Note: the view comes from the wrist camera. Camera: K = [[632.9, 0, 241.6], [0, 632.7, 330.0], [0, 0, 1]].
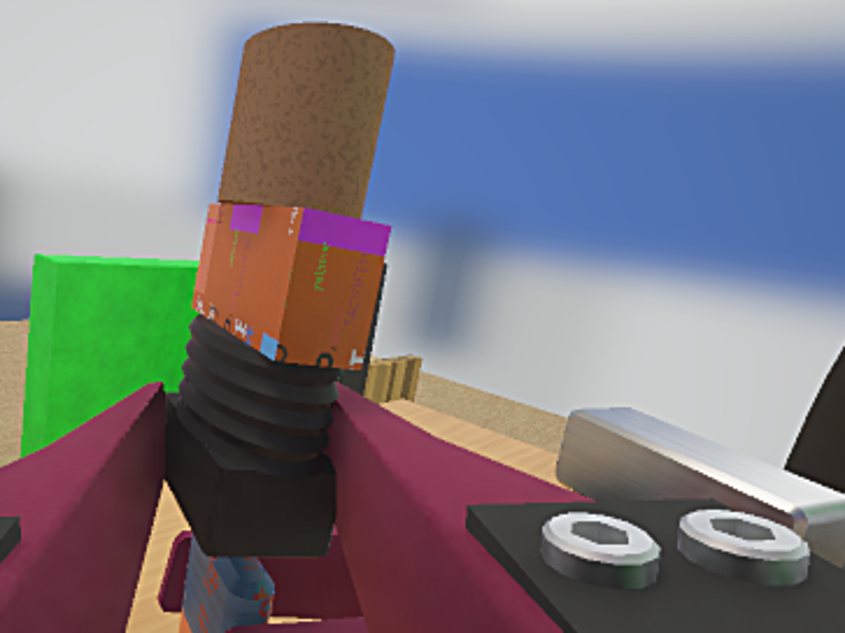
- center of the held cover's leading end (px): x=230, y=501
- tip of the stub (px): x=233, y=544
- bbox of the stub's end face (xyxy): [206, 513, 263, 581]
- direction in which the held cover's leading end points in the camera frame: [-0.18, 0.97, 0.15]
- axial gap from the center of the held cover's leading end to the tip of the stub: 9.5 mm
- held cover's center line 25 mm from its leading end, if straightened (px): x=252, y=361
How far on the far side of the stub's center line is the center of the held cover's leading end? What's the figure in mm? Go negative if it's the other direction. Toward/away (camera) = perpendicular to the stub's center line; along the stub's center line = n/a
-2.4
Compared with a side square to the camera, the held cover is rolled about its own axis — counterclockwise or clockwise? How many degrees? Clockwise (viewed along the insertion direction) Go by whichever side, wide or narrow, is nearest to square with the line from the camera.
23° counterclockwise
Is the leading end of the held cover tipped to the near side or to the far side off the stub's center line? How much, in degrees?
5° to the near side
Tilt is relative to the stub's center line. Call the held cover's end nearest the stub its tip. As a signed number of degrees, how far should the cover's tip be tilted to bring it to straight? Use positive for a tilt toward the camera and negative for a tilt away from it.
-5°
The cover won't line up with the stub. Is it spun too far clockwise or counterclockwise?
It's spun 3° too far clockwise.
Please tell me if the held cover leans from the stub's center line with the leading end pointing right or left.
left
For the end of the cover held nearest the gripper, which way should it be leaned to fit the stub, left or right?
left
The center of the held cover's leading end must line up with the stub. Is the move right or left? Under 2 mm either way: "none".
none
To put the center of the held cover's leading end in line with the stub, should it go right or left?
right
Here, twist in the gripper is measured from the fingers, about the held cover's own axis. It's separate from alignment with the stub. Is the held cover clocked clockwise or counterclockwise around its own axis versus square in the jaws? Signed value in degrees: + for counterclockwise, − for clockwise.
19
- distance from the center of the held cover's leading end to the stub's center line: 2.8 mm
